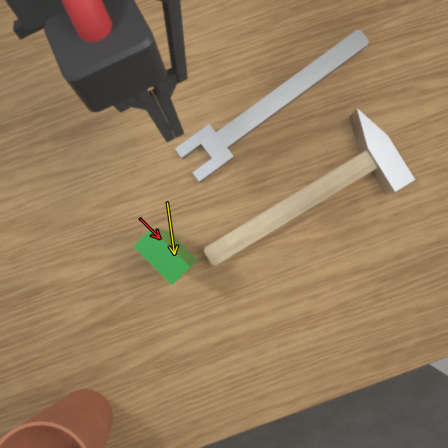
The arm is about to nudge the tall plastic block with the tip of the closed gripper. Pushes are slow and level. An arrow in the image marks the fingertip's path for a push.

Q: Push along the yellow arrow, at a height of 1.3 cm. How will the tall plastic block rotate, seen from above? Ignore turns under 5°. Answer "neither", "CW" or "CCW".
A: CCW

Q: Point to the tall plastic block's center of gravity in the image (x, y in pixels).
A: (169, 254)
